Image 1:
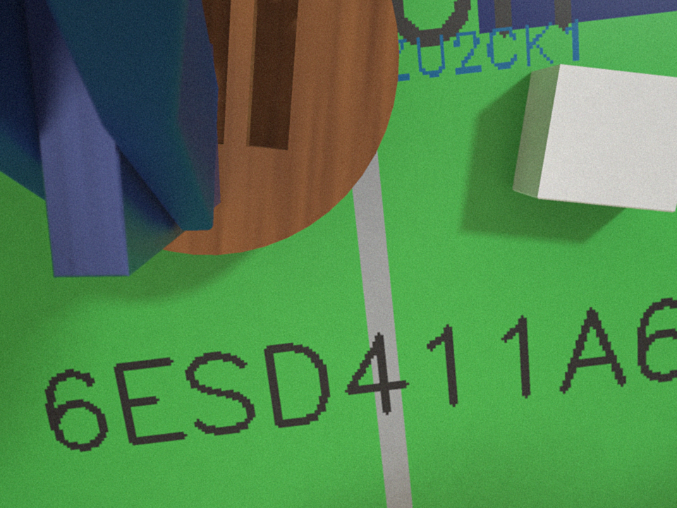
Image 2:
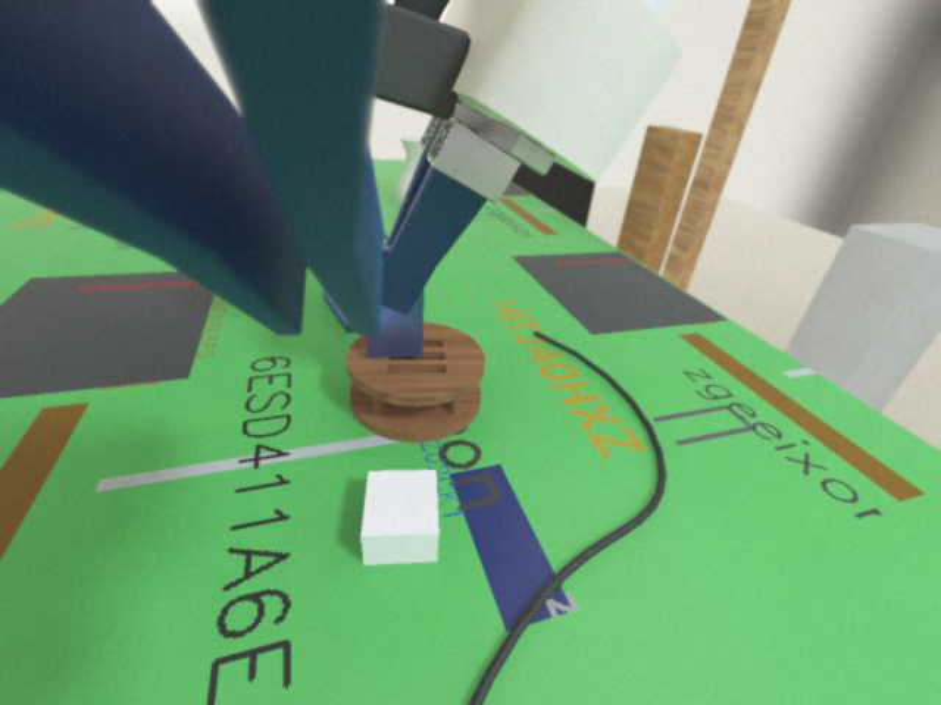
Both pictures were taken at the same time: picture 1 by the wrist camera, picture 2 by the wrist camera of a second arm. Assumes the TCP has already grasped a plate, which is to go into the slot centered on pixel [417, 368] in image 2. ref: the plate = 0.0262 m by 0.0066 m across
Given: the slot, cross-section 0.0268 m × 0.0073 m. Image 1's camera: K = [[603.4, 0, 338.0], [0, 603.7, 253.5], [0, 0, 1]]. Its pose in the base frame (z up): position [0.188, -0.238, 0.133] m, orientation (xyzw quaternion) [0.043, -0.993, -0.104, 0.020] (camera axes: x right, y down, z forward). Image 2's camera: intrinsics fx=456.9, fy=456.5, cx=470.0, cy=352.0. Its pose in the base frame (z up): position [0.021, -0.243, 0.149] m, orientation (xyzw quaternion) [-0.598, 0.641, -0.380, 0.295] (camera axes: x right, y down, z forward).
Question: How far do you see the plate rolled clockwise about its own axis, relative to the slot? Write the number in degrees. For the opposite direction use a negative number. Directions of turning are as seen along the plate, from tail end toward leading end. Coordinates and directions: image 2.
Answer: -6
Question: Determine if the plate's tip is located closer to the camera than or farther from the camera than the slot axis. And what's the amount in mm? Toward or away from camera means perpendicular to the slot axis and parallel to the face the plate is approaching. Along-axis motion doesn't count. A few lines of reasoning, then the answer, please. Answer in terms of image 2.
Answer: Leading end at (394, 353), slot at (417, 368)
Gap along the axis ≈ 0.6 mm
Pushed straight in, it lands at (394, 354)
Its miss has a component of 14.1 px farther from the camera
Scale that way ≈ 1.17 px/mm
Offset = 14.1 / 1.17 = 12.1 mm
=> farther, 12.1 mm
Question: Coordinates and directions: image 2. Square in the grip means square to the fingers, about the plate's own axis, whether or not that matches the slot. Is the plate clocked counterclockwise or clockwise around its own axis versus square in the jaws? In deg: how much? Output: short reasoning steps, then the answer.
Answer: Across its leading end, its midline runs from (367, 354) to (421, 352)
Square in the fingers, that would run from (367, 354) to (421, 352)
So it's rolled about 0°
=> 0°
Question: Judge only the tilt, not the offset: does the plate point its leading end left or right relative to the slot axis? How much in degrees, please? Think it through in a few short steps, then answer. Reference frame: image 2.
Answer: Leading end at (394, 353)
20 mm back along its center line: (394, 317)
If it were straight, that would be at (394, 317)
The difference has a component of 0.0 px right
At about 2.2 px/mm, that's 0.0 / 2.2 = 0.0 mm
Its tail end leans asin(0.0 / 20) = 0° that way
=> 0°
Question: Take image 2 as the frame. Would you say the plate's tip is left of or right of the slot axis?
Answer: left
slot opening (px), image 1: (272, 67)
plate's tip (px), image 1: (197, 126)
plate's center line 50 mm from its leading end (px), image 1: (90, 126)
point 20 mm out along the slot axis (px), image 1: (260, 54)
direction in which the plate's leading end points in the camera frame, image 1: [-0.04, -0.21, 0.98]
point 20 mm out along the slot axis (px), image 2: (418, 331)
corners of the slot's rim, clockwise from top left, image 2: (388, 364), (445, 364), (446, 373), (387, 373)
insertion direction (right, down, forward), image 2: [-0.08, 0.84, 0.54]
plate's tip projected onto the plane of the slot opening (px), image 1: (198, 126)
